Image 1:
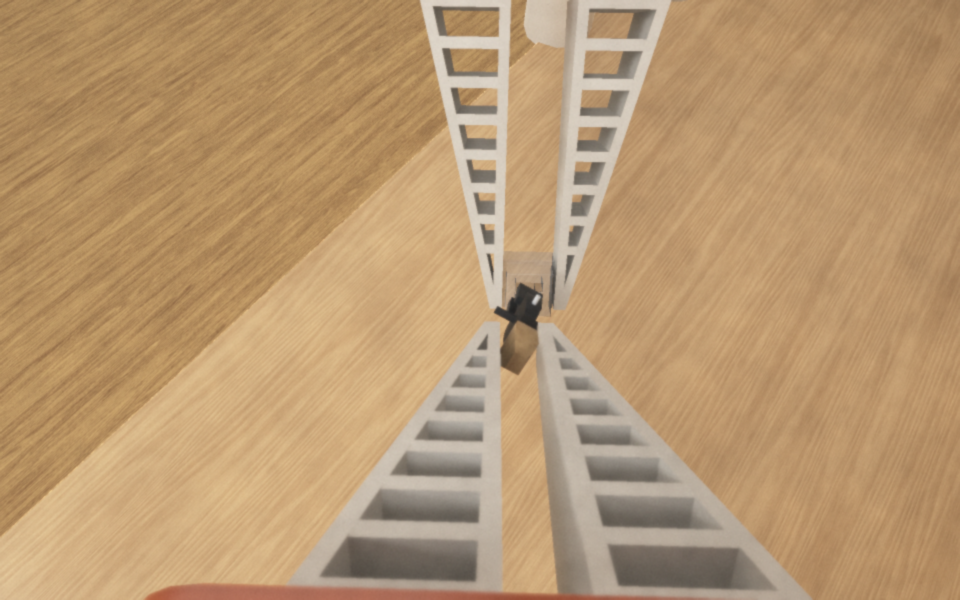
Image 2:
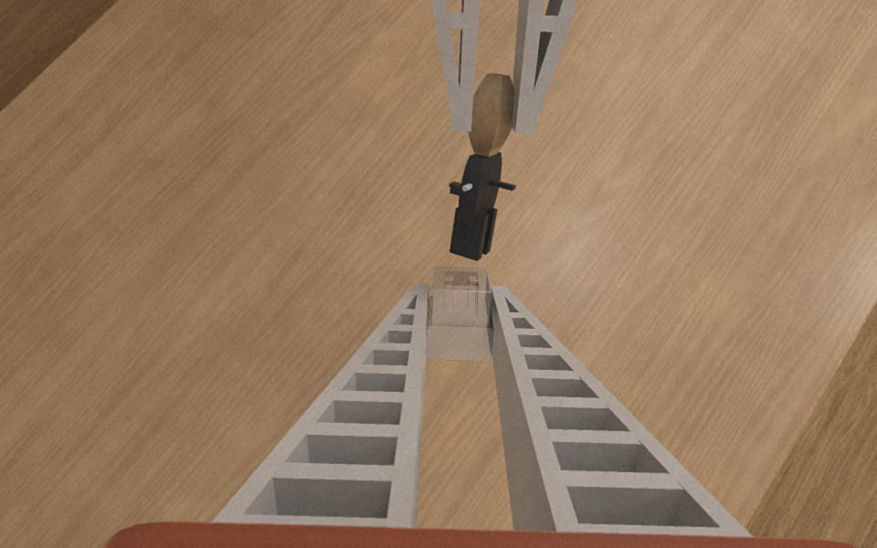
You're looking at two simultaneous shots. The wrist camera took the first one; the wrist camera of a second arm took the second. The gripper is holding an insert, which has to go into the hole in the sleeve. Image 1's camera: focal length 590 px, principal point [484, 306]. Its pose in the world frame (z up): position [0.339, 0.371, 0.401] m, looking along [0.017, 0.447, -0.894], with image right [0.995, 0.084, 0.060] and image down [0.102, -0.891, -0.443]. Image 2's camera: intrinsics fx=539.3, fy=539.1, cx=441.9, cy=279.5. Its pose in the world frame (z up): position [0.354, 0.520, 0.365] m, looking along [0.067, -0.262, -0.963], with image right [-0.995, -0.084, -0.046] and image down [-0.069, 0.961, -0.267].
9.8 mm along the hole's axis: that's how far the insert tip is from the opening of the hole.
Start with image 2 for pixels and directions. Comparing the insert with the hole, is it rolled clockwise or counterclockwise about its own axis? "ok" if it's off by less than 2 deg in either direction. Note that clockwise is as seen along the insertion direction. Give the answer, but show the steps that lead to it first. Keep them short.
Across its leading end, its midline runs from [456, 248] to [483, 256]
Matched to the hole, that would run from [455, 250] to [484, 254]
So it's rolled about 27° clockwise
Answer: clockwise
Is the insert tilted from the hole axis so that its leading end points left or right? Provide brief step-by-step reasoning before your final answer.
Leading end at [469, 252]
50 mm back along its center line: [498, 74]
If it were straight, that would be at [480, 73]
The difference has a component of 18.3 px right
At about 3.9 px/mm, that's 18.3 / 3.9 = 4.7 mm
Its rear end leans asin(4.7 / 50) = 5° that way, so its leading end points left
Answer: left
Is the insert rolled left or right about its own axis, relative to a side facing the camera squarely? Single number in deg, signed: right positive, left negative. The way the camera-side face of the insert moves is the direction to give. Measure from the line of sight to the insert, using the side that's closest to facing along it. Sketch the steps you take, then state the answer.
Across its leading end, its midline runs from [456, 248] to [483, 256]
Square to the camera, that would run from [455, 250] to [484, 255]
So it's rolled about 21° left
Answer: -21
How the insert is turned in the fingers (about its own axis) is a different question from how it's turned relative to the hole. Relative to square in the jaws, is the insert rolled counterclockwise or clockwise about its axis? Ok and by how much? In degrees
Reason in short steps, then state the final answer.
Across its leading end, its midline runs from [456, 248] to [483, 256]
Square in the fingers, that would run from [455, 250] to [484, 254]
So it's rolled about 27° clockwise
Answer: clockwise, 27 deg
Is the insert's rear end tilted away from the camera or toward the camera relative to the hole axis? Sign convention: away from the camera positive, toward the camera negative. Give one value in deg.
0
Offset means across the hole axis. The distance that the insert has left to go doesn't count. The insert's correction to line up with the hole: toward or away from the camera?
Away
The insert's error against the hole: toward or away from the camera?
Toward
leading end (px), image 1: [525, 298]
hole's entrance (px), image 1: [529, 295]
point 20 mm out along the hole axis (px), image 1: [531, 316]
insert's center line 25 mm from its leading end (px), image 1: [521, 326]
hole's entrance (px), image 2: [461, 278]
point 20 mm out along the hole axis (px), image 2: [464, 216]
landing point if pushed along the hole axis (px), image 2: [468, 282]
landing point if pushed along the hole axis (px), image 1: [524, 288]
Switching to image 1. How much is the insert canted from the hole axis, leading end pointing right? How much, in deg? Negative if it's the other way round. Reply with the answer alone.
+5
